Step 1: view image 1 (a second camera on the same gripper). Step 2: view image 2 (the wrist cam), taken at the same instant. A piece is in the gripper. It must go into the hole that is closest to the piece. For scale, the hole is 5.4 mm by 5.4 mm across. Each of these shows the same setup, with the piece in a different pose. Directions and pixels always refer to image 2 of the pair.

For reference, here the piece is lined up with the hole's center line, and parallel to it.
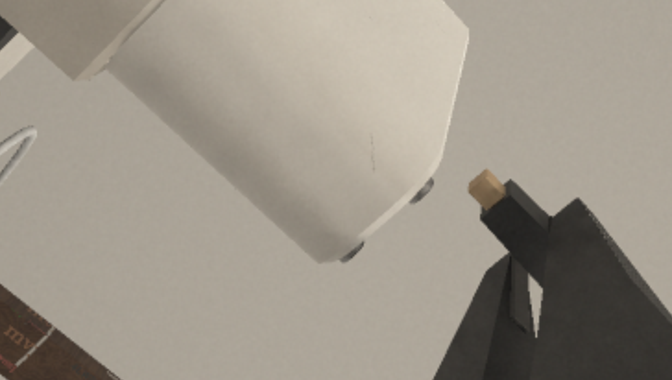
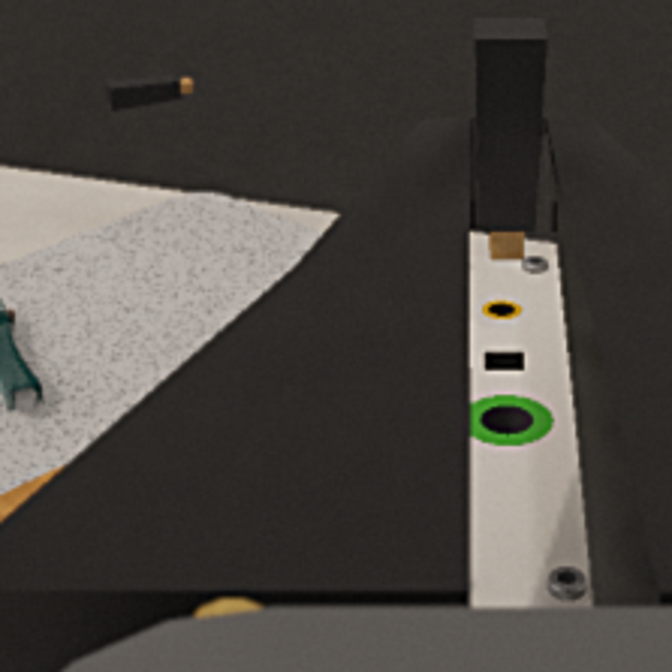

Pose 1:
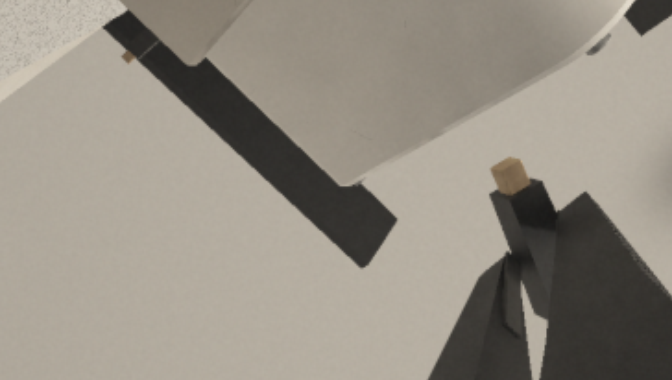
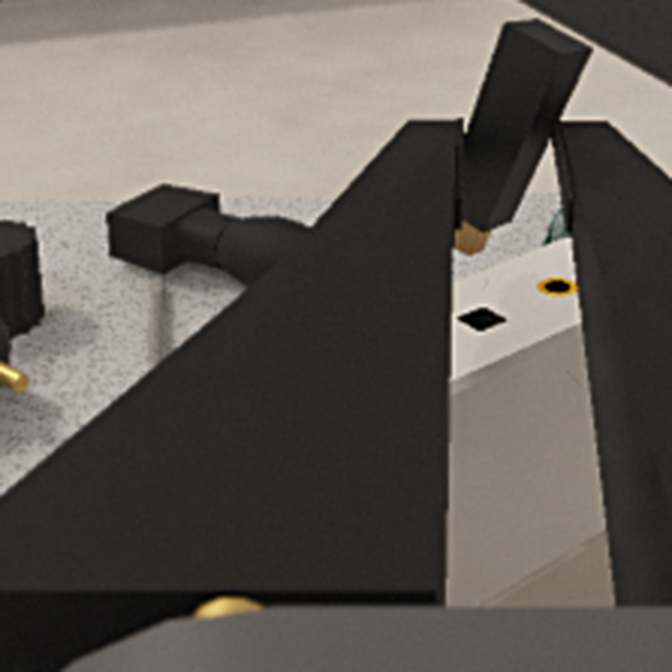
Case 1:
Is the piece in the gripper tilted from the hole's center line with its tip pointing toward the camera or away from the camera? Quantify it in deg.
0 degrees
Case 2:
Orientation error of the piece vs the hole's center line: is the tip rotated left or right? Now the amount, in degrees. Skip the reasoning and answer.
Left, 21 degrees
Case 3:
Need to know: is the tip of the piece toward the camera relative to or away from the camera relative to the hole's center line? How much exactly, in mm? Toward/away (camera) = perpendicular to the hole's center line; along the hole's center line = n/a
Toward, 4 mm
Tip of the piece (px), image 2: (463, 245)

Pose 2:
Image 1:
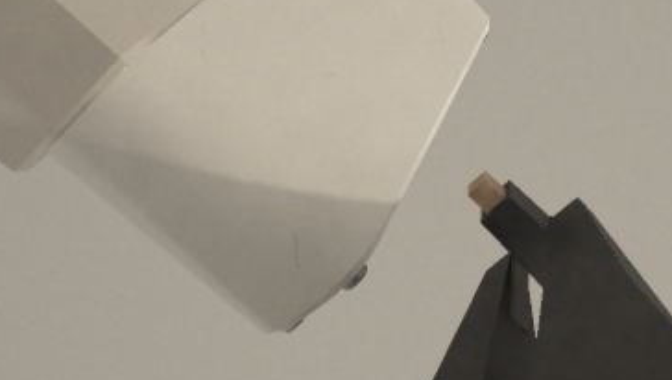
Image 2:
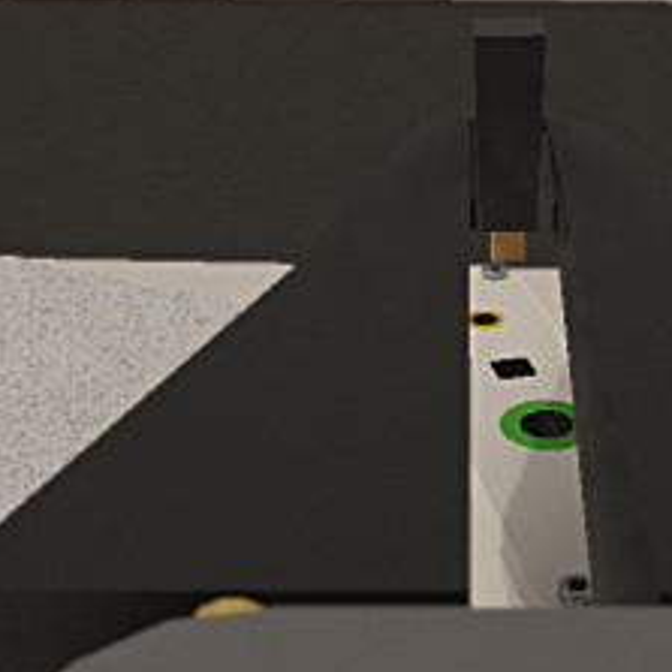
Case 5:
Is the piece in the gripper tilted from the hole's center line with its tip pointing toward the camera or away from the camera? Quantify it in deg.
Toward, 1 degree
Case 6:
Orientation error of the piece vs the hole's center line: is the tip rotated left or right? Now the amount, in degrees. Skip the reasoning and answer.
0 degrees
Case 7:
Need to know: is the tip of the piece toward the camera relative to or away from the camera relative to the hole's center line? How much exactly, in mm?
Away, 3 mm
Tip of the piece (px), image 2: (508, 254)

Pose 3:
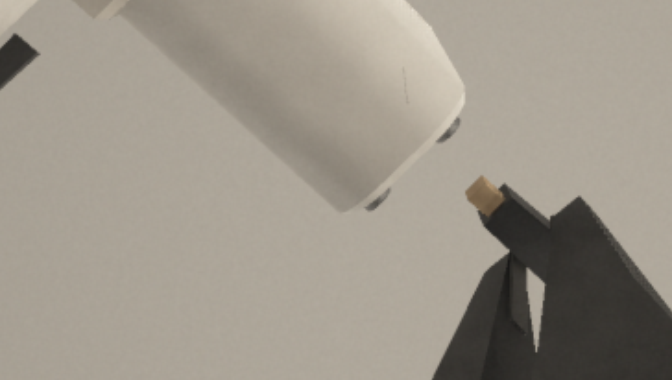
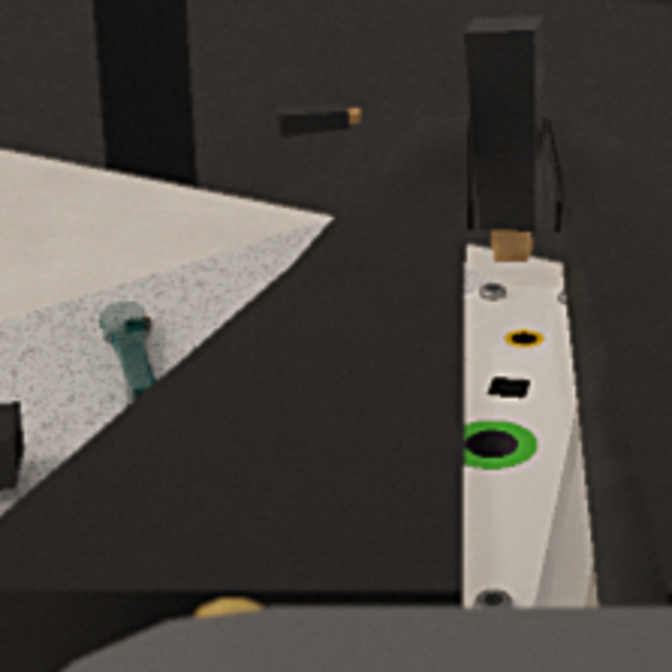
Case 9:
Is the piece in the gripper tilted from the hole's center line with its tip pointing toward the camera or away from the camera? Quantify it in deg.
Toward, 4 degrees
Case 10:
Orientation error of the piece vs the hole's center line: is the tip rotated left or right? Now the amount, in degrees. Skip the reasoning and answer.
Right, 2 degrees
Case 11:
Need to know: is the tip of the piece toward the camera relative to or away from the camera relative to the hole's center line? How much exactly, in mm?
Toward, 3 mm
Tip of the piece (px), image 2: (512, 256)
